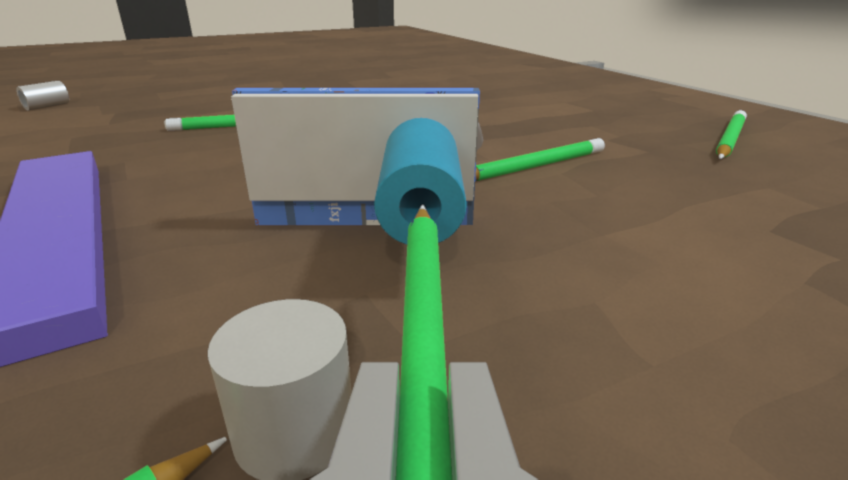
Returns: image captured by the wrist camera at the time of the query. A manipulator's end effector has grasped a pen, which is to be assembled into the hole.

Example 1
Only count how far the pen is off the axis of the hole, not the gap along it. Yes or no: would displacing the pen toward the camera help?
No
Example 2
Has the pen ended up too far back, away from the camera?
No
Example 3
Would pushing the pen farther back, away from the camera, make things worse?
No
